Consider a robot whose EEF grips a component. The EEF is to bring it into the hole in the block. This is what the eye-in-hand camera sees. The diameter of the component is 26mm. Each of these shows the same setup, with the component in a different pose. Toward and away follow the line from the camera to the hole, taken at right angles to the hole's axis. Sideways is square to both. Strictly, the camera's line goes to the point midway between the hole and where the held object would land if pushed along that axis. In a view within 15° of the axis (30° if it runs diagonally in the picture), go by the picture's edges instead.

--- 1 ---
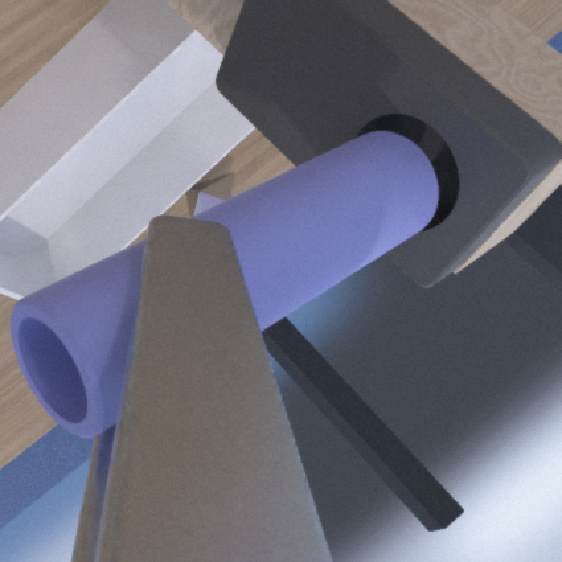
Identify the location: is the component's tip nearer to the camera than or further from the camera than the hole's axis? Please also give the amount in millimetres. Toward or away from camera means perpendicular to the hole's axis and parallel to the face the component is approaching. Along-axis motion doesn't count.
2.8 mm further
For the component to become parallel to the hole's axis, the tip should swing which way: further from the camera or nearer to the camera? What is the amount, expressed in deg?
2 degrees nearer
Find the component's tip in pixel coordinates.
(386, 185)
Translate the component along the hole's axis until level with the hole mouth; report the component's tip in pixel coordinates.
(393, 181)

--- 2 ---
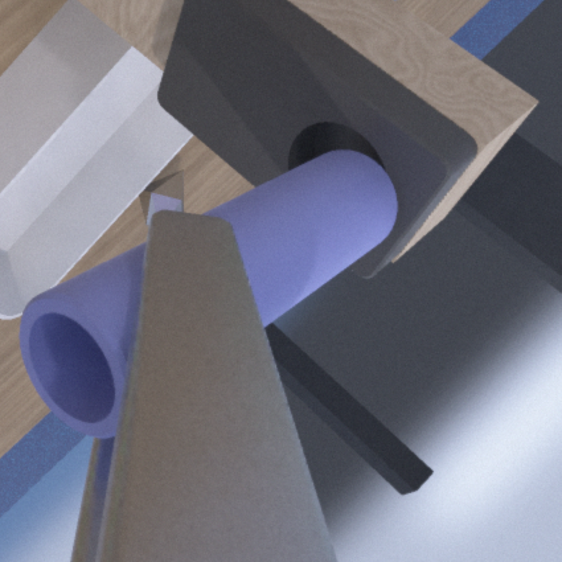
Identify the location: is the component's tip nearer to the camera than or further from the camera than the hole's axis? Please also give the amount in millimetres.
0.3 mm nearer
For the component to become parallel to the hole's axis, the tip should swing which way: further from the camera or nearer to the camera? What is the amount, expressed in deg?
11 degrees nearer
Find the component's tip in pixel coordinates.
(346, 201)
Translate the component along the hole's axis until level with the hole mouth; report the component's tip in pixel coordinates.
(352, 197)

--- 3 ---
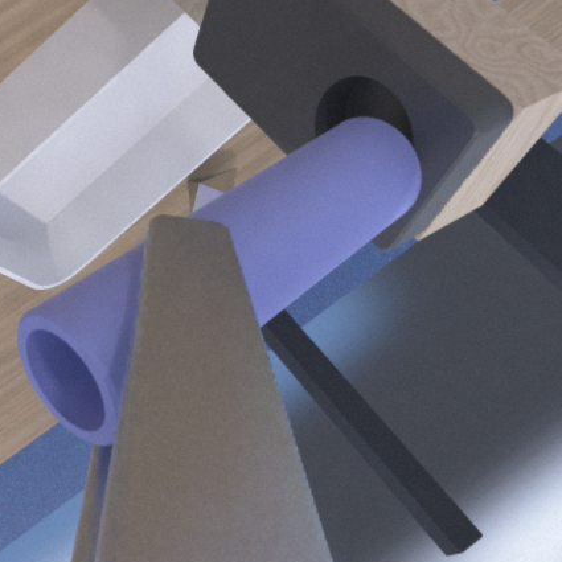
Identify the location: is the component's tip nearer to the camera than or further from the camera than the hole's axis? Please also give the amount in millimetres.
0.0 mm
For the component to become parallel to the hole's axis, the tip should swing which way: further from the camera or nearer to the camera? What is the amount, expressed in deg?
6 degrees nearer
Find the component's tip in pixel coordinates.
(369, 170)
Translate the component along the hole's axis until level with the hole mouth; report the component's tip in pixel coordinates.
(374, 167)

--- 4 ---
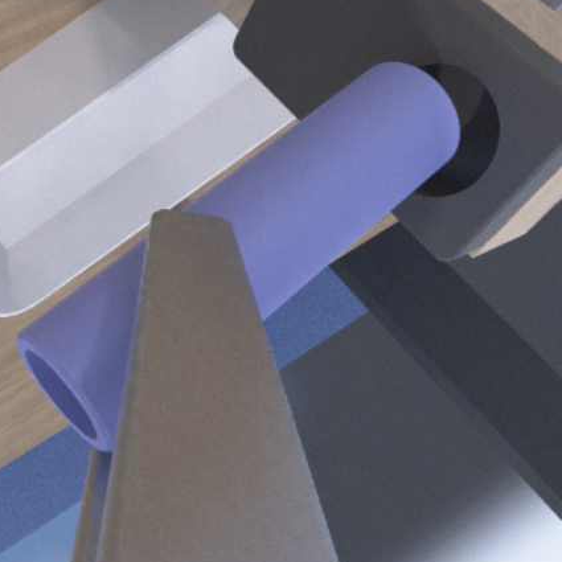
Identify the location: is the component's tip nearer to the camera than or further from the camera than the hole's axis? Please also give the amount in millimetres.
2.8 mm further
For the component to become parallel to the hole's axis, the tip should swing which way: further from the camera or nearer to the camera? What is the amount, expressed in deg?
13 degrees further
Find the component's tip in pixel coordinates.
(405, 117)
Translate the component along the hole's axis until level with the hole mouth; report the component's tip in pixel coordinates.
(418, 115)

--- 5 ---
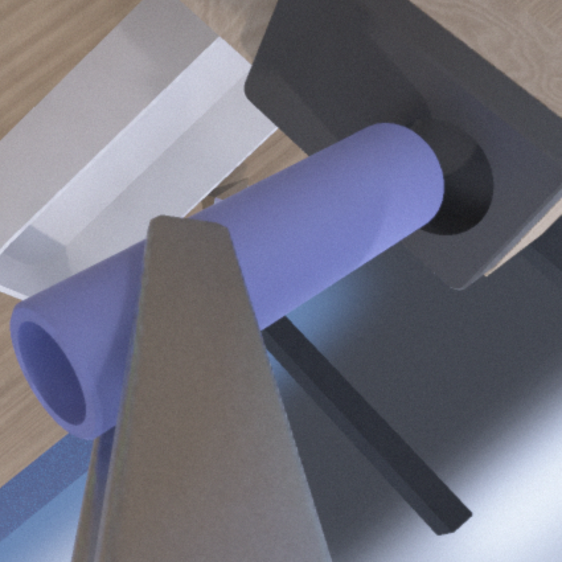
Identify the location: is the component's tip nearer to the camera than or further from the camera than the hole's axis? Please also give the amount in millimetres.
1.8 mm further
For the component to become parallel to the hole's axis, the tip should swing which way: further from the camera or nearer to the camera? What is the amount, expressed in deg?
0 degrees
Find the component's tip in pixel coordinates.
(391, 178)
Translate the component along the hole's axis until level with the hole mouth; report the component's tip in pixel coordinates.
(417, 163)

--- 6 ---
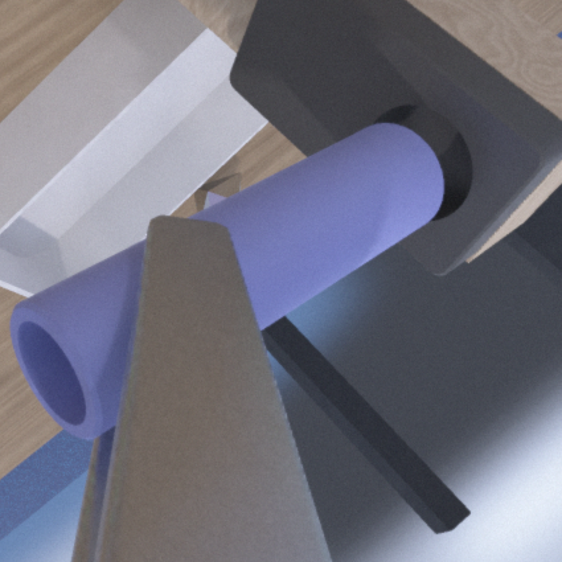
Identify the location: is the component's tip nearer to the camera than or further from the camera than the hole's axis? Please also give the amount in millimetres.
0.0 mm
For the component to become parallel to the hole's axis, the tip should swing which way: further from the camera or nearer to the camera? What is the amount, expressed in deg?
0 degrees
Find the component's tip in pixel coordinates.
(391, 178)
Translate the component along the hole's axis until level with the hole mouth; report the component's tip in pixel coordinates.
(415, 164)

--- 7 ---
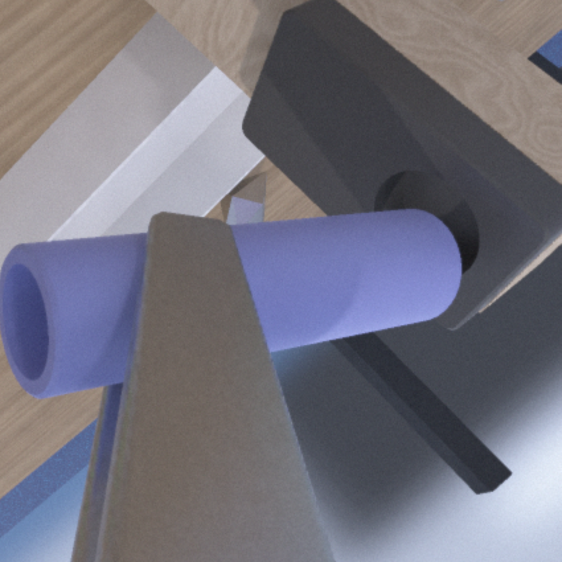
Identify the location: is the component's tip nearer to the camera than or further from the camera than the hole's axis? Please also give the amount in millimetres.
1.2 mm nearer
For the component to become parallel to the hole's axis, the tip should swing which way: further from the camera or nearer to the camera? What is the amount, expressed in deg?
10 degrees nearer
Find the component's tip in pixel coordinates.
(411, 265)
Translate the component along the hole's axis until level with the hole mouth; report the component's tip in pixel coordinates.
(442, 243)

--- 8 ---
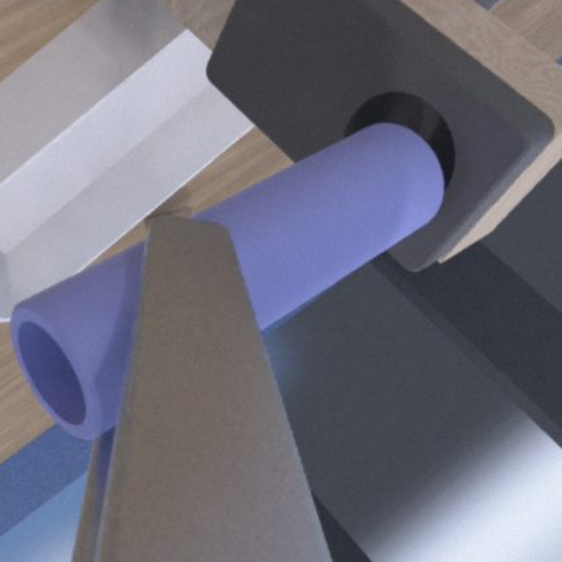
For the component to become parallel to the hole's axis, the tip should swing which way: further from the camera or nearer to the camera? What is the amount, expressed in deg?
7 degrees further
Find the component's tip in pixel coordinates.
(391, 178)
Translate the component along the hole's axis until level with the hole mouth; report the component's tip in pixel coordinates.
(402, 173)
